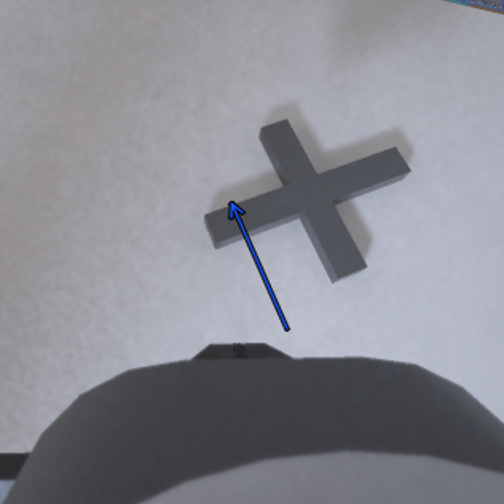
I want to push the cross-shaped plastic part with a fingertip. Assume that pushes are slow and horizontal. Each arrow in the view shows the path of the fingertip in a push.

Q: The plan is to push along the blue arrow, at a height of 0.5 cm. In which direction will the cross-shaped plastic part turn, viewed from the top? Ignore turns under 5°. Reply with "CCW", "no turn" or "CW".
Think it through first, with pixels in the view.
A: The push goes from (287, 329) to (231, 203).
In the view, it goes mostly up.
The center of mass is at (308, 196).
The push's line passes left of the center of mass.
Pushing up, left of the center of mass, turns it clockwise.
Answer: CW
